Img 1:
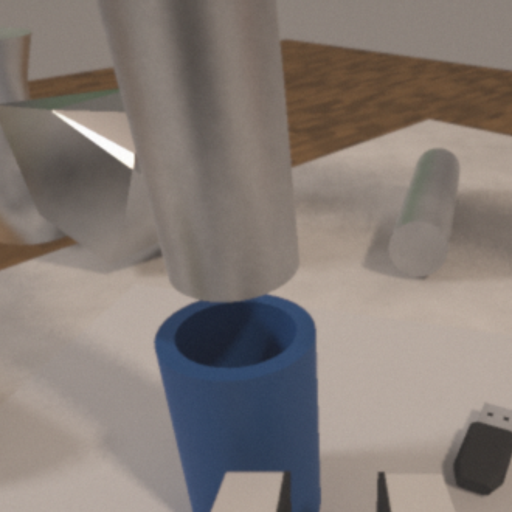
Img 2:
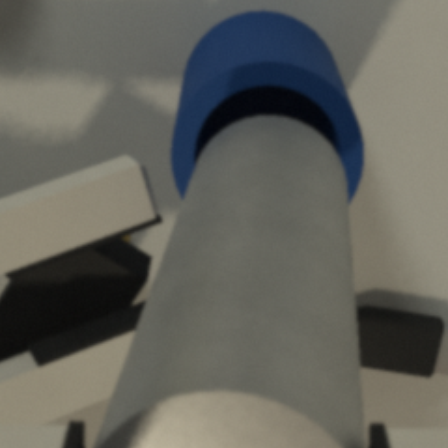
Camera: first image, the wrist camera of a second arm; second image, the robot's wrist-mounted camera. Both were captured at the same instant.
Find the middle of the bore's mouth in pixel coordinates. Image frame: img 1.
(236, 332)
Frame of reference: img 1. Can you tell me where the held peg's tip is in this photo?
(234, 265)
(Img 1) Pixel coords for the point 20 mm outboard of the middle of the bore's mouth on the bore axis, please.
(226, 253)
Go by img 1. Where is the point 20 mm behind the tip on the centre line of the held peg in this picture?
(219, 175)
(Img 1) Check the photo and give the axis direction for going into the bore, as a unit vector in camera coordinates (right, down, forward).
[0.00, 0.80, 0.60]
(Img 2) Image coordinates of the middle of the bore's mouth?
(267, 157)
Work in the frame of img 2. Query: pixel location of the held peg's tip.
(269, 191)
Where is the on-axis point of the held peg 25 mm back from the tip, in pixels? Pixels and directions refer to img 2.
(263, 233)
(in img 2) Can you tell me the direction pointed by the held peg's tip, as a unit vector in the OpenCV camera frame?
[0.06, -0.29, 0.96]
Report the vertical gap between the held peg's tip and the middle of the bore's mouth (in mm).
17.5
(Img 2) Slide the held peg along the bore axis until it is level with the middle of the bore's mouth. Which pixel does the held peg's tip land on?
(266, 165)
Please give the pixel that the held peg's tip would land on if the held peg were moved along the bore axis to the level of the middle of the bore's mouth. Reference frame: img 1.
(242, 333)
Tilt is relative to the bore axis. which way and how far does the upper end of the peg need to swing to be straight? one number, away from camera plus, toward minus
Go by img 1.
+2.9°
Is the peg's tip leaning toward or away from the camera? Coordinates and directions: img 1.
It's leaning away from the camera.
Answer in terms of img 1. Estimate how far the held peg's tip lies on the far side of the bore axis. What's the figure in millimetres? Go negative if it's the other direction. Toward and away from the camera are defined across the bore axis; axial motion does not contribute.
-0.9
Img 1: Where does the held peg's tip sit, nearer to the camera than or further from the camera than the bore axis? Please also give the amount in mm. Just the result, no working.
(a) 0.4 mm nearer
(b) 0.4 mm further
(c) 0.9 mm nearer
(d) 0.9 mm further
c
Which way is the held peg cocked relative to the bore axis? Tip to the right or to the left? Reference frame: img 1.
Right
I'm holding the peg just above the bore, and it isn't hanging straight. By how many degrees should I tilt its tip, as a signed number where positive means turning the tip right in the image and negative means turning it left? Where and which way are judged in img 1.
-2.6°
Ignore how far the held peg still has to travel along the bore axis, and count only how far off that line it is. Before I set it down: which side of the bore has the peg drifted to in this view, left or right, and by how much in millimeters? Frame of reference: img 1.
Right, 1.4 millimeters
